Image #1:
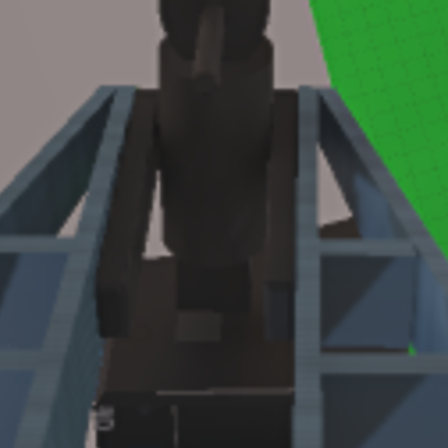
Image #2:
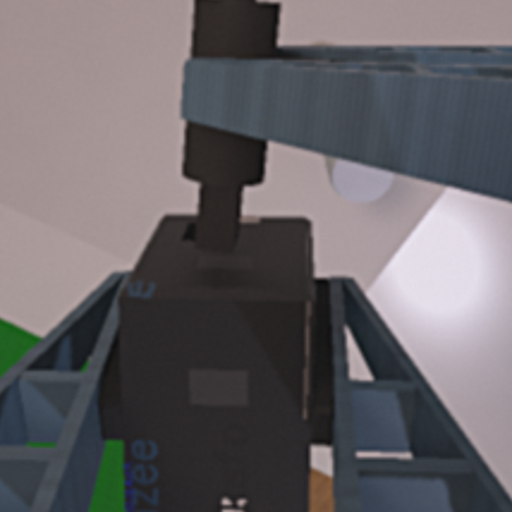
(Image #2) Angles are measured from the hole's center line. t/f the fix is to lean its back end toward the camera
true
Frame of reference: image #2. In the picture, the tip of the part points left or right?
left
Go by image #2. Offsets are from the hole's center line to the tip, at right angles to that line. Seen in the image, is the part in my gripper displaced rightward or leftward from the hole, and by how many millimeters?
Rightward, 1.3 mm
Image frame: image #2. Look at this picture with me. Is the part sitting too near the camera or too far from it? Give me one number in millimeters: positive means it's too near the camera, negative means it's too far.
+9.3 mm
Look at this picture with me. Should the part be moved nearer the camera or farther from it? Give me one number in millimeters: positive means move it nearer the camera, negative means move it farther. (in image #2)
-9.3 mm
